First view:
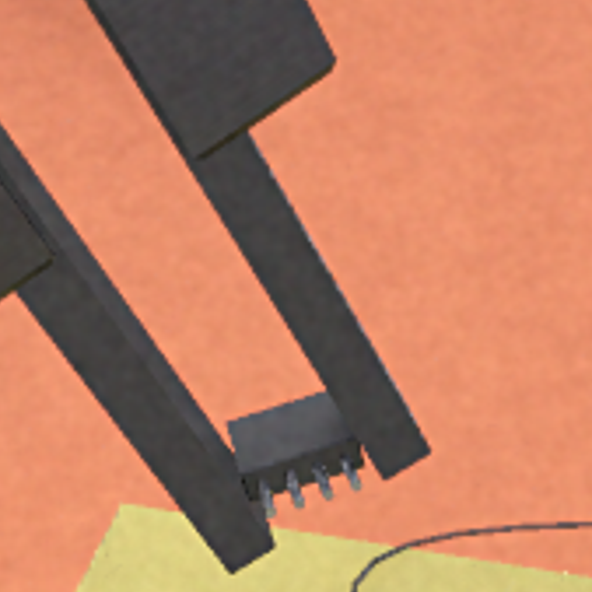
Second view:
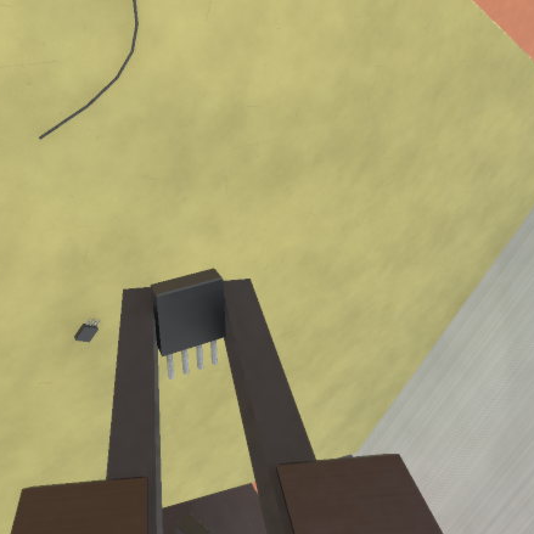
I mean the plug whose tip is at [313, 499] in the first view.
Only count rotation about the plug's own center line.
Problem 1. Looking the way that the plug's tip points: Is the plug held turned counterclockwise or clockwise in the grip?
counterclockwise
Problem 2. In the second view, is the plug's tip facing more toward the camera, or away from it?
away
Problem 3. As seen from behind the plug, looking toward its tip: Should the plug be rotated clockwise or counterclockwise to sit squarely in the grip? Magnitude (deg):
clockwise, 16 degrees
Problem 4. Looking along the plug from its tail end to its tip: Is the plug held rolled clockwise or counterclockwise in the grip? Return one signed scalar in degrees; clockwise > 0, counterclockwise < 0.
-16
